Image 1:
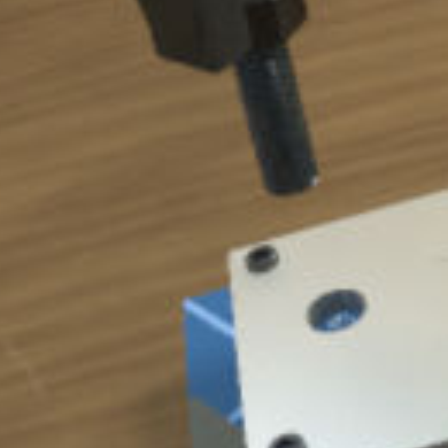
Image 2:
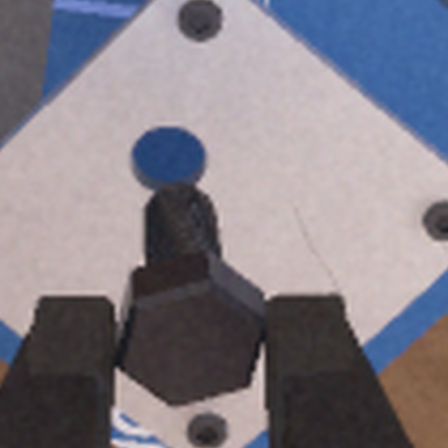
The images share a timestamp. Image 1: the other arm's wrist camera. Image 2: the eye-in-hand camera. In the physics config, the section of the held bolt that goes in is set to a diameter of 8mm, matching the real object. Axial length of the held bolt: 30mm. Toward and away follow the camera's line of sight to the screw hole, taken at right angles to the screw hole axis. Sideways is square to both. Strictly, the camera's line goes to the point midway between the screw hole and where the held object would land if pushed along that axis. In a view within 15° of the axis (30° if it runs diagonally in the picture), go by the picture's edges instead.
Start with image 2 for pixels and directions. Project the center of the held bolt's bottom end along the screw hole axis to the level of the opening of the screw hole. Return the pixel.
(180, 143)
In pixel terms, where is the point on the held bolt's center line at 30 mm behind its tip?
(191, 348)
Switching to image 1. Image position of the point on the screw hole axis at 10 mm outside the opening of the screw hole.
(318, 257)
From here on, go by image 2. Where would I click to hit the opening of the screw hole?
(168, 160)
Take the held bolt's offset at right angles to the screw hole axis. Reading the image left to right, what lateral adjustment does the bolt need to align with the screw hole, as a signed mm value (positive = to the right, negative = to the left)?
-1.4 mm
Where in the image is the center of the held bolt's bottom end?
(179, 214)
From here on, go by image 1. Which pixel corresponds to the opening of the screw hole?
(336, 310)
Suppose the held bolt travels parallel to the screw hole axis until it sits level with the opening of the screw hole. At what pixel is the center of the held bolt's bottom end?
(330, 299)
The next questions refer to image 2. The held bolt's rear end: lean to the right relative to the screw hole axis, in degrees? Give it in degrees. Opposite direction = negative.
+2.5
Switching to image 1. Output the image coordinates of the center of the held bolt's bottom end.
(292, 181)
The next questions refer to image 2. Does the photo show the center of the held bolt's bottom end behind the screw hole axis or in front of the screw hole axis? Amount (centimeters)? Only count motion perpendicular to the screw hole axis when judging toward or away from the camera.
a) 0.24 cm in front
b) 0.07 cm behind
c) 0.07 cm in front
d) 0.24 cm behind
a
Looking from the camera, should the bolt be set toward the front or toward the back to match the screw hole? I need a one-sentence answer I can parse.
It should be set toward the back.
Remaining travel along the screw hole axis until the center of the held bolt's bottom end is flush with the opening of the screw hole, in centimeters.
2.14 cm
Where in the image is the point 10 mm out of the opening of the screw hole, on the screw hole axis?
(167, 192)
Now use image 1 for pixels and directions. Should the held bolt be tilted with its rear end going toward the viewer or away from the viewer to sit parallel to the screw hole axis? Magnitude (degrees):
toward, 1.6 degrees
